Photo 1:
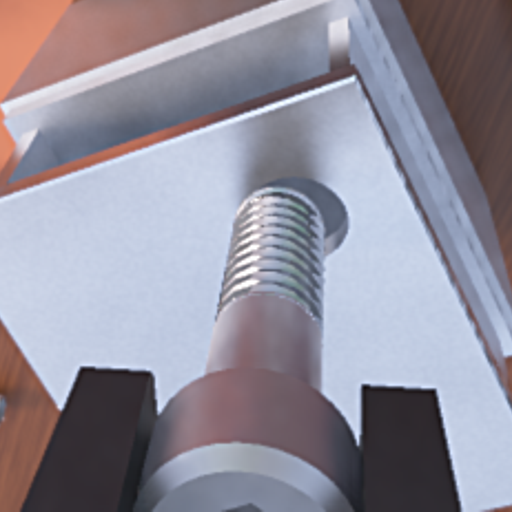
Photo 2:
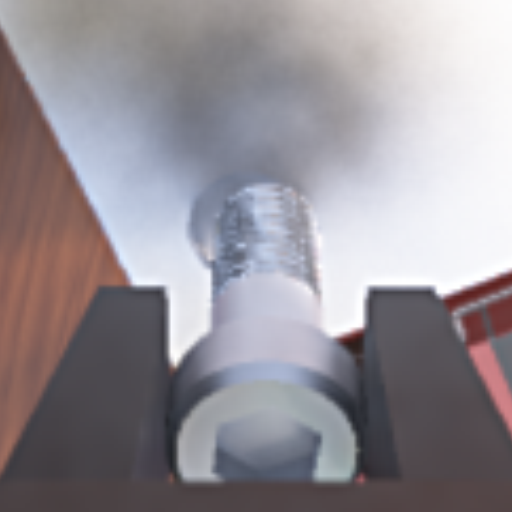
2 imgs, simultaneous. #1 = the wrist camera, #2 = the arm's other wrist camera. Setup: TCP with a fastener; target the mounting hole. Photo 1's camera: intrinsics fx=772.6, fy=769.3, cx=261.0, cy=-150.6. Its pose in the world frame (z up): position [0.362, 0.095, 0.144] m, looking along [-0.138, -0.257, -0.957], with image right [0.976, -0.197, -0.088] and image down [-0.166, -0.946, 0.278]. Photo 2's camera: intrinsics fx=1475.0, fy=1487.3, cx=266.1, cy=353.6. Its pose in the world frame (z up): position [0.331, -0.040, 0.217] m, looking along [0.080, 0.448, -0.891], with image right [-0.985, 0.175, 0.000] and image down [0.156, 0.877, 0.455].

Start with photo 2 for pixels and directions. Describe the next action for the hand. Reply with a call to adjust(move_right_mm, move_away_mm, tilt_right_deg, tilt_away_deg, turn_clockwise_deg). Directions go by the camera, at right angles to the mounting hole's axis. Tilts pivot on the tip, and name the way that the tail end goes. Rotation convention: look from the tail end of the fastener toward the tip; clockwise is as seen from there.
adjust(-2.2, 0.3, 0, -7, 0)
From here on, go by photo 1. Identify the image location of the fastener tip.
[279, 226]
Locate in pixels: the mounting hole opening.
[297, 220]
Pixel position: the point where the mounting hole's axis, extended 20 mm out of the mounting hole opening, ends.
[288, 361]
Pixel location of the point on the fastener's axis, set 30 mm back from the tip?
[257, 436]
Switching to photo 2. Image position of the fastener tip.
[266, 229]
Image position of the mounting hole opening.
[247, 228]
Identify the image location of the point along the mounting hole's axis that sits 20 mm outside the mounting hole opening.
[244, 304]
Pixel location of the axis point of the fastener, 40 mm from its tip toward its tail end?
[266, 449]
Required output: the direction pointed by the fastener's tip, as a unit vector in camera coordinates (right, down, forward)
[0.00, -0.56, 0.83]
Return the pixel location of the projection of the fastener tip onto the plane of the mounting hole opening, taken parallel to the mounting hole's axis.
[266, 226]
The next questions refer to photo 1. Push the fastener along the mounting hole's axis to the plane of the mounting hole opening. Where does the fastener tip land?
[279, 221]
